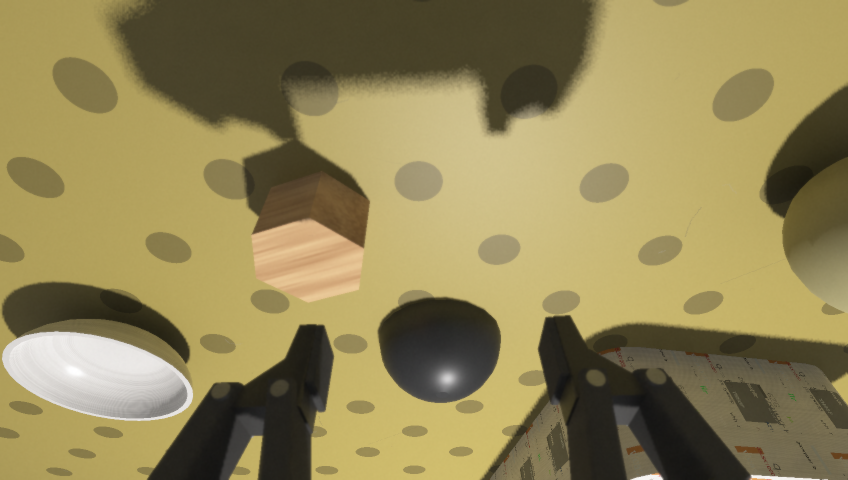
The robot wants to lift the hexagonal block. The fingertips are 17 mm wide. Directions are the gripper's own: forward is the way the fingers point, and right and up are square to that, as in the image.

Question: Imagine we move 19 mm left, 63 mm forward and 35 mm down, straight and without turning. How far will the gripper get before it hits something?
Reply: About 51 mm

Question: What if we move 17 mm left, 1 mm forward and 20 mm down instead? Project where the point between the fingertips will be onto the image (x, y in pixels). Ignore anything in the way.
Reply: (386, 370)

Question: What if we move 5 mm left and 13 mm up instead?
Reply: (415, 309)
